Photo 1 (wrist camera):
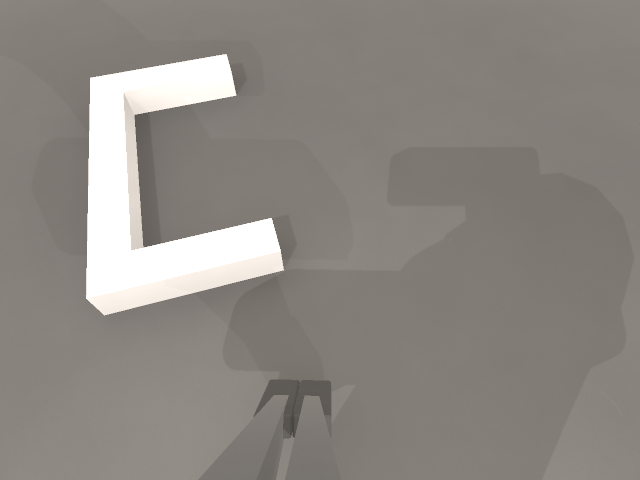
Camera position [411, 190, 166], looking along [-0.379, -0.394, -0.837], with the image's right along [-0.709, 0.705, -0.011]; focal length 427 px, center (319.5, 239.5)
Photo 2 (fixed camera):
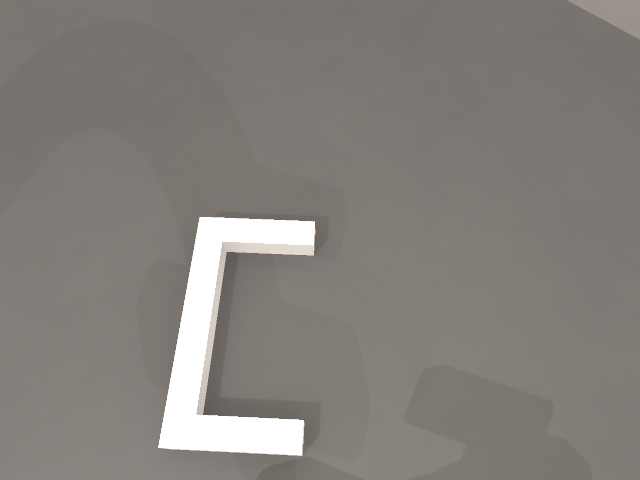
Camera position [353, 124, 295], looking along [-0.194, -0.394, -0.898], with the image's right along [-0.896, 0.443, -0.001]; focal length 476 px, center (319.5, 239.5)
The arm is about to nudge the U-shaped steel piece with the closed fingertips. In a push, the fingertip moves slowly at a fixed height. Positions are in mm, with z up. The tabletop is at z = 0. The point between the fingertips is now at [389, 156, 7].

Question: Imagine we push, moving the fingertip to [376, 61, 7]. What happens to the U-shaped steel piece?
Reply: It slides along with almost no turn.
